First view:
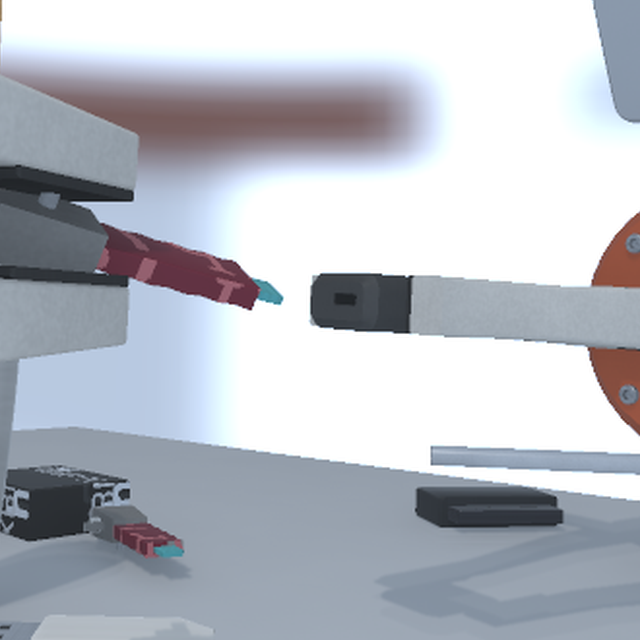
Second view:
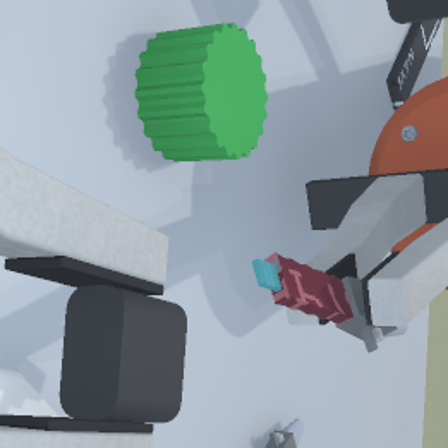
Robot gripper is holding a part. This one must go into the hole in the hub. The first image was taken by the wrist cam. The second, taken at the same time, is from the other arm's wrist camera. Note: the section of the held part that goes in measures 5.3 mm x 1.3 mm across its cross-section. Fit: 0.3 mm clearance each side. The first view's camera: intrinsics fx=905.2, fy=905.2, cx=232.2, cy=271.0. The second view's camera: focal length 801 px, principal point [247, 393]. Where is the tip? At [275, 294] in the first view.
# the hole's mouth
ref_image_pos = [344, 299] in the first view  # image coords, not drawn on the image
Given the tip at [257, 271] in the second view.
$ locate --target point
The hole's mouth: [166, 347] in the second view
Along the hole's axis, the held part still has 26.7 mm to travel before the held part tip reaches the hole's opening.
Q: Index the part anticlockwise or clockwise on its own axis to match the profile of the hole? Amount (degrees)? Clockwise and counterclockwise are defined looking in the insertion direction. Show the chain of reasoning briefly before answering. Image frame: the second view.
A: Across its tip, its midline runs from [253, 259] to [261, 284]
Matched to the hole, that would run from [258, 257] to [256, 286]
So it's rolled about 25° clockwise
Answer: anticlockwise, 25 degrees
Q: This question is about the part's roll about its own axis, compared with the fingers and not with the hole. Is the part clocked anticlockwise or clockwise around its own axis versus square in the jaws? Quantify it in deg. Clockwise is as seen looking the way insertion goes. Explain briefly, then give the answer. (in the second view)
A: Across its tip, its midline runs from [253, 259] to [261, 284]
Square in the fingers, that would run from [258, 257] to [256, 286]
So it's rolled about 25° clockwise
Answer: clockwise, 25 degrees
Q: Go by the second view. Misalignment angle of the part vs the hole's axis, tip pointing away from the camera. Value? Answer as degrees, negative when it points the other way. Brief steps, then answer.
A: Tip at [257, 271]
30 mm back along its center line: [344, 303]
If it were straight, that would be at [324, 298]
The difference has a component of 22.3 px nearer to the camera
At about 4.24 px/mm, that's 22.3 / 4.24 = 5.3 mm
Its back end leans asin(5.3 / 30) = 10° that way, so its tip points further from the camera
Answer: 10
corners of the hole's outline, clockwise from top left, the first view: [334, 293], [355, 294], [355, 305], [333, 303]
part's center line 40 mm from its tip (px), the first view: [5, 220]
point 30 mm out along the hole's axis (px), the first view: [196, 290]
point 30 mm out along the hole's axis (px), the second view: [259, 365]
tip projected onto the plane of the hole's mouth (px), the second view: [174, 239]
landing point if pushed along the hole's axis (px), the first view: [412, 302]
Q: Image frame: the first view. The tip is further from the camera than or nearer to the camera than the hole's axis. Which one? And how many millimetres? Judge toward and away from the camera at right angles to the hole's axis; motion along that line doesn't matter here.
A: nearer, 16.9 mm
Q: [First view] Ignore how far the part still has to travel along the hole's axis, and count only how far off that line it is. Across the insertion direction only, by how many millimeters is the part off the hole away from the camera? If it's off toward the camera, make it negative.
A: -16.9 mm
